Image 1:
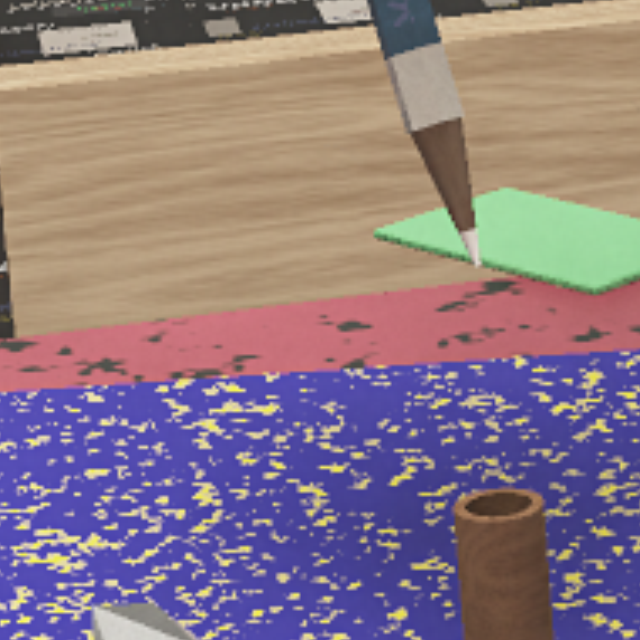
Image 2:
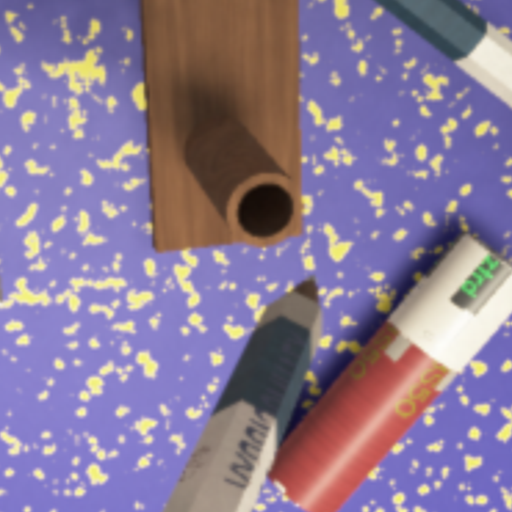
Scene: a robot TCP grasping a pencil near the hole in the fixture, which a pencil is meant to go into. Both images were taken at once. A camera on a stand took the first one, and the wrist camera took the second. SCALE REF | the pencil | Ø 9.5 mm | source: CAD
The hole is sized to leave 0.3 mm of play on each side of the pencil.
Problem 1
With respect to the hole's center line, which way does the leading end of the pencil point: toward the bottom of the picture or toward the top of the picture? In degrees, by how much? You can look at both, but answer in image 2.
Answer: 0°
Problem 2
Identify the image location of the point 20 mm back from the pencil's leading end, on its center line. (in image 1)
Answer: [440, 139]
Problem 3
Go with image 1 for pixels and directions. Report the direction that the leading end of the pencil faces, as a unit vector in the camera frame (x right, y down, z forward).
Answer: [0.29, 0.95, -0.09]
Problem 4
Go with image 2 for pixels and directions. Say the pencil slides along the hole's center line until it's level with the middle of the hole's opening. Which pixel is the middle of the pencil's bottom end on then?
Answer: [261, 210]
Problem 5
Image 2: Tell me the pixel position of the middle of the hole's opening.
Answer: [265, 210]
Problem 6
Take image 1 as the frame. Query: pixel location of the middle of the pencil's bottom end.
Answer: [478, 266]
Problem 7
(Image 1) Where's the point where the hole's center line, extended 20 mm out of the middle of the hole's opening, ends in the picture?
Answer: [489, 380]
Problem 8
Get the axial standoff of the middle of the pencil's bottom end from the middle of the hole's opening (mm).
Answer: 38.0
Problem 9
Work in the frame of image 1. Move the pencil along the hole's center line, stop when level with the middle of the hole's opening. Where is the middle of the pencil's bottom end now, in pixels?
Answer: [495, 503]
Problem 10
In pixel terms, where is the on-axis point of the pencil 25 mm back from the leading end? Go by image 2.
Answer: [291, 326]
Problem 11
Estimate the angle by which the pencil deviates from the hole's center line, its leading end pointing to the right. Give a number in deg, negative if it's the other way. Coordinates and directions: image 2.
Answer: 21
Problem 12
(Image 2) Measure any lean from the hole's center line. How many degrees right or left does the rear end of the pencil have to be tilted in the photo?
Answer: 21° right.
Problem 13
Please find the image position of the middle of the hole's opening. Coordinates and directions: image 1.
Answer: [498, 504]
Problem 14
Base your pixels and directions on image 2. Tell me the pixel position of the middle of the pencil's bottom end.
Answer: [313, 277]
